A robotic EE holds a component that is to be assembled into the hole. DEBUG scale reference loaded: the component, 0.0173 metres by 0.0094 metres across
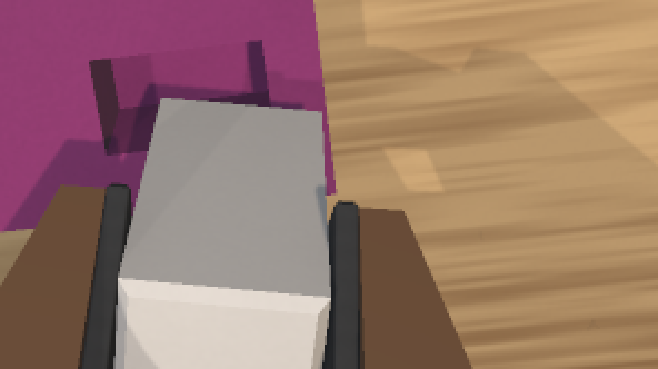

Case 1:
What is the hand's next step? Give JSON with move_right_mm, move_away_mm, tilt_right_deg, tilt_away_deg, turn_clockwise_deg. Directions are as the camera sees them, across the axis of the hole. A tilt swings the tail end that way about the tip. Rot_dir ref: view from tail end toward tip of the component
{"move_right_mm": -6.7, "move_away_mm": -0.4, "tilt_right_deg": 2, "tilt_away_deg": -5, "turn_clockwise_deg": -12}

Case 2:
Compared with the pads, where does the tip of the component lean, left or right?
Right
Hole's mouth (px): [182, 99]
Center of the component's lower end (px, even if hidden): [238, 137]
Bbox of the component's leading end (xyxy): [167, 101, 311, 172]
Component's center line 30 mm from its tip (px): [221, 327]
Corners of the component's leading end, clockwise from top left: [170, 101], [311, 114], [305, 172], [167, 160]
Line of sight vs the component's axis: 31°
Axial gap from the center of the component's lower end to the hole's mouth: 7.8 mm
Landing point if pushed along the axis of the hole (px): [239, 107]
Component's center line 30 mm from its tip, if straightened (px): [233, 303]
